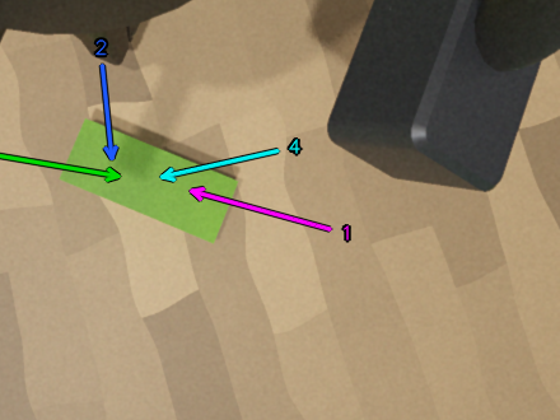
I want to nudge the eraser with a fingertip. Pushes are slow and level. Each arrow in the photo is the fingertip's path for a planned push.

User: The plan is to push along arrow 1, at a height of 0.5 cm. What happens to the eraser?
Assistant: It slides along with almost no turn.
